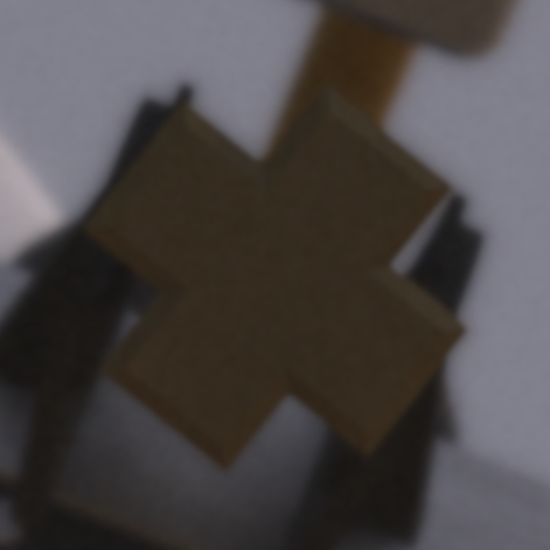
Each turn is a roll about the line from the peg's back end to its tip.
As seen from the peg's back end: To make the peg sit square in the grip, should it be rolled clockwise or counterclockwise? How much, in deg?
Clockwise, 17 deg

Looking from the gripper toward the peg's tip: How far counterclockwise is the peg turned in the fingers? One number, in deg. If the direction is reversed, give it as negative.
+17

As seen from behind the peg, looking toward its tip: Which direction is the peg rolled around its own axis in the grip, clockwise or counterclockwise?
Counterclockwise
